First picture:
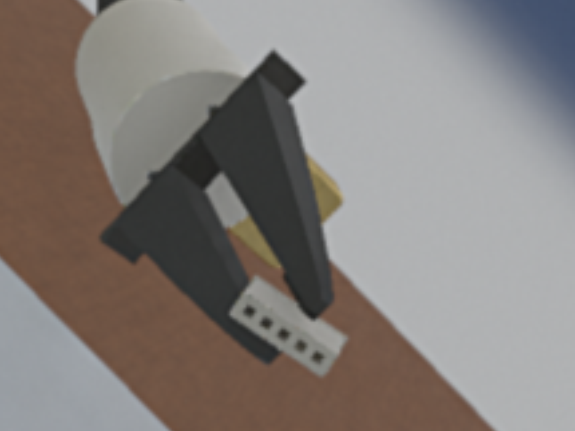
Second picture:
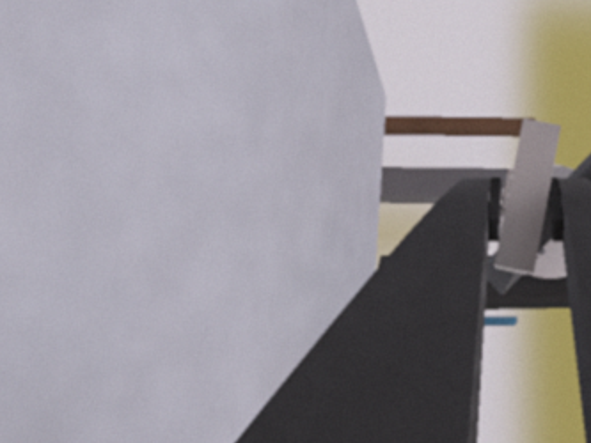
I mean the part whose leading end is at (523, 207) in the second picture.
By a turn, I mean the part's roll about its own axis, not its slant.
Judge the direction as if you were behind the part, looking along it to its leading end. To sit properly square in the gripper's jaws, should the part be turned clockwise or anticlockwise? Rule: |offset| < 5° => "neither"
anticlockwise
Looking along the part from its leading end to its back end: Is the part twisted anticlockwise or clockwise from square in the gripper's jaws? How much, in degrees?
anticlockwise, 11°
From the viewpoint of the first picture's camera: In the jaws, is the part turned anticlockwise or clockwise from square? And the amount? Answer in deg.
anticlockwise, 11°
